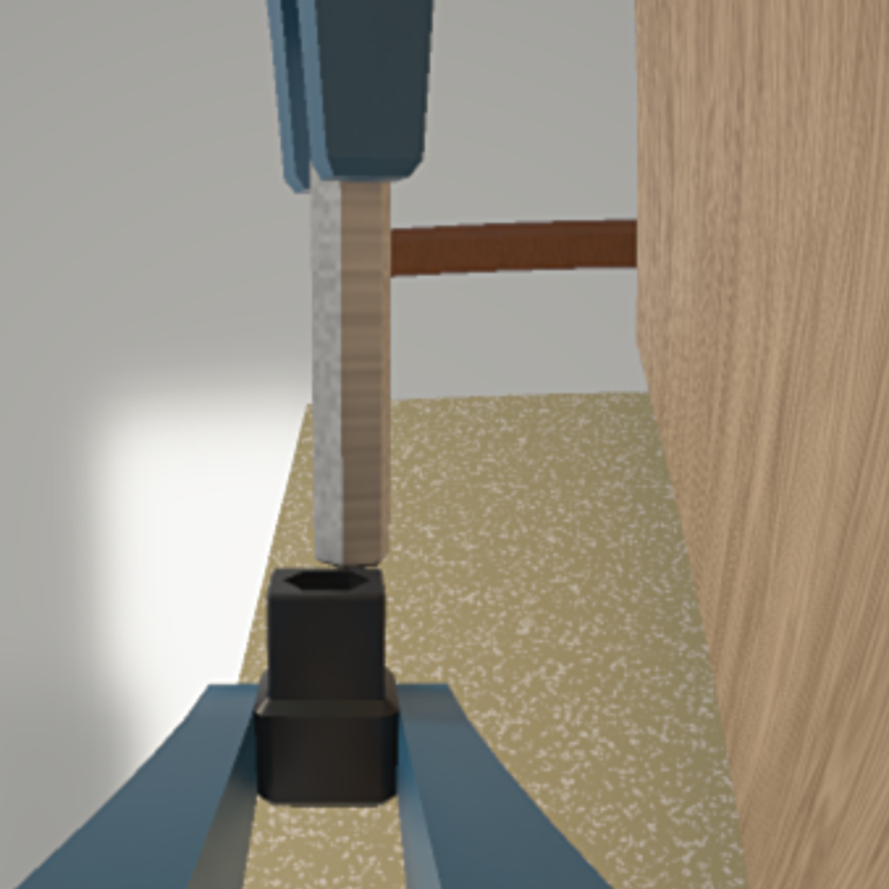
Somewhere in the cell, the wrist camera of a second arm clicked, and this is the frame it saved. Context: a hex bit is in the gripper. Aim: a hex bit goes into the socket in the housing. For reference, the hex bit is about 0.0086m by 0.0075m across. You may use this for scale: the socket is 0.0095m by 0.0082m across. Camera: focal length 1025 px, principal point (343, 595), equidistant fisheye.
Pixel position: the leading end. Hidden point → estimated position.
(352, 559)

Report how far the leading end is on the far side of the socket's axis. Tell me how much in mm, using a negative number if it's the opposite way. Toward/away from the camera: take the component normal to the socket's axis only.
5.4

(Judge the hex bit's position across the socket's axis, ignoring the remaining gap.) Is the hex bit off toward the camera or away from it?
away

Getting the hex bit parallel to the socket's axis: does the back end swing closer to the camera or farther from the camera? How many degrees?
1° farther

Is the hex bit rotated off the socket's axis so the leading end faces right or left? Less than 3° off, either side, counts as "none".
none

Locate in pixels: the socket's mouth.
(326, 580)

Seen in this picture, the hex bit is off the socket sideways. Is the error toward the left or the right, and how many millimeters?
Toward the right, 2.8 mm

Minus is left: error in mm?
2.8 mm

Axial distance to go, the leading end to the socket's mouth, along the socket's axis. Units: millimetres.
0.8 mm

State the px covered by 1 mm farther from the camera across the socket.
2.6

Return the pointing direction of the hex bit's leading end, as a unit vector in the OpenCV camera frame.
[0.00, 0.95, 0.31]

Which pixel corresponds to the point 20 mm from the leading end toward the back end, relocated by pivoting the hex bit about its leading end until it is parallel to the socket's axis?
(352, 378)

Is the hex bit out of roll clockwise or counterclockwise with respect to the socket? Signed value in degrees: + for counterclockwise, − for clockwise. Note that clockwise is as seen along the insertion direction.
15

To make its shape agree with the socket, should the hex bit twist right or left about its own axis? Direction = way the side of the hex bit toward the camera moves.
Left

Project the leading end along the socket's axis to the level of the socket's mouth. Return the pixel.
(352, 566)
